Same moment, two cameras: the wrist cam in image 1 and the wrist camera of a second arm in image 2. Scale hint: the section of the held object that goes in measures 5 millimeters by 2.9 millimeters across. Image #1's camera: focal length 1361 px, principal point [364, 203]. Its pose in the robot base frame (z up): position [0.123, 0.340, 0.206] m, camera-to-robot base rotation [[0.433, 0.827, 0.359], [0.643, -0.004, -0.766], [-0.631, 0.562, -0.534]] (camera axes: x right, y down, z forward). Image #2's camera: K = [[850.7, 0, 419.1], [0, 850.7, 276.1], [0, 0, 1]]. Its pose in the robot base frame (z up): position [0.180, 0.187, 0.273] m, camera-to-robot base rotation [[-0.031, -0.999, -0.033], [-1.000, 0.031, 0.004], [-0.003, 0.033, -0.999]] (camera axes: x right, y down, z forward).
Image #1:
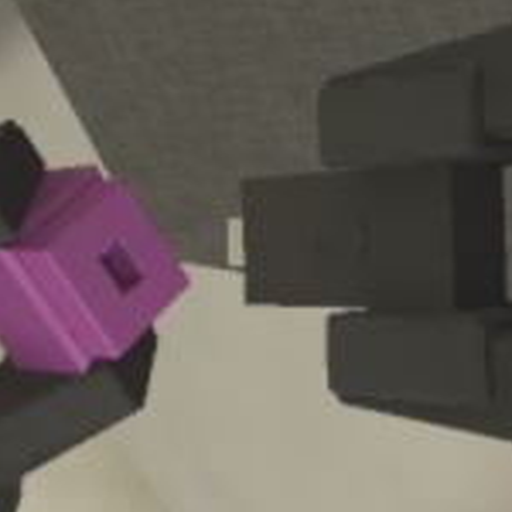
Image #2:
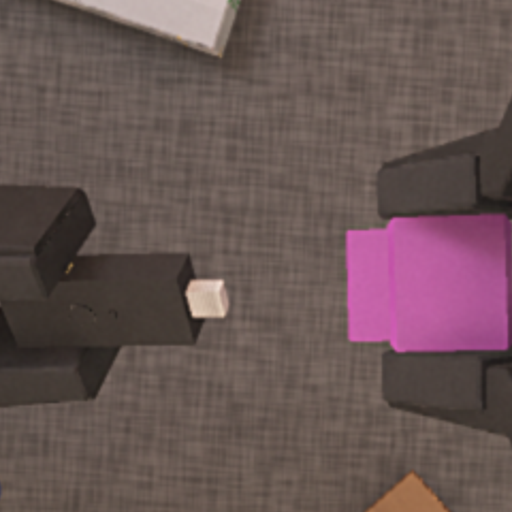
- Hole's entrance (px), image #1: [121, 267]
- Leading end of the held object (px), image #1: [238, 241]
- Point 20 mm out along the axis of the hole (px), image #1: [226, 264]
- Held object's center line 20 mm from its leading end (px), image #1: [367, 238]
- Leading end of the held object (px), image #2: [224, 298]
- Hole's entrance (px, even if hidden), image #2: [354, 285]
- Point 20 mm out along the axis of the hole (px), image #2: [227, 289]
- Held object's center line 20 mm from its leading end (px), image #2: [101, 300]
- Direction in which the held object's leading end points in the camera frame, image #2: [1.00, -0.02, -0.08]
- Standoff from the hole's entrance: 21.2 mm
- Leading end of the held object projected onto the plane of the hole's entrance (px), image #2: [357, 295]
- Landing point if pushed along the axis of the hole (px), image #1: [127, 246]
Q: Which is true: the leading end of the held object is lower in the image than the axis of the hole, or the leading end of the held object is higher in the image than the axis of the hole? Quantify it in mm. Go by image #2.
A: 1.4 mm lower
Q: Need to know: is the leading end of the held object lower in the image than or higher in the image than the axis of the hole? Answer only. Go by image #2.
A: Lower
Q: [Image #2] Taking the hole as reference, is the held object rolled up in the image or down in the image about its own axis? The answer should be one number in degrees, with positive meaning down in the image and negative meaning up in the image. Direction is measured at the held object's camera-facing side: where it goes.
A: 36.1
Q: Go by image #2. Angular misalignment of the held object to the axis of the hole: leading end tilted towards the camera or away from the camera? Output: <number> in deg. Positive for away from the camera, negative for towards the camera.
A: 0.2
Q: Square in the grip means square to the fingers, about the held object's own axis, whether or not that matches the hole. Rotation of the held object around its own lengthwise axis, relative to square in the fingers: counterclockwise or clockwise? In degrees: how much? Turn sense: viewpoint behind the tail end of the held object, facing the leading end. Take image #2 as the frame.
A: 0.0°
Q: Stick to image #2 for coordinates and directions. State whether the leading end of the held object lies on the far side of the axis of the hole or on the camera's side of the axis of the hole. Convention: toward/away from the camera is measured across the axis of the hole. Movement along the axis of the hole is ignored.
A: Far side
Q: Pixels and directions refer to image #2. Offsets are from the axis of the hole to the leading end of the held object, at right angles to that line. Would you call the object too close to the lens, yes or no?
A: No
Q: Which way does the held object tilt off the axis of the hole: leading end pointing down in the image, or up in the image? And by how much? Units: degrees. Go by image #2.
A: 0.5° down
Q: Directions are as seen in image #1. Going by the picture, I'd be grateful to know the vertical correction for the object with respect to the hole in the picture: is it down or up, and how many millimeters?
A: Down, 2.4 mm
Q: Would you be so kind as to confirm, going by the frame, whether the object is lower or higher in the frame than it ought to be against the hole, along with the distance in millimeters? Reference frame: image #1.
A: Higher, 2.4 mm
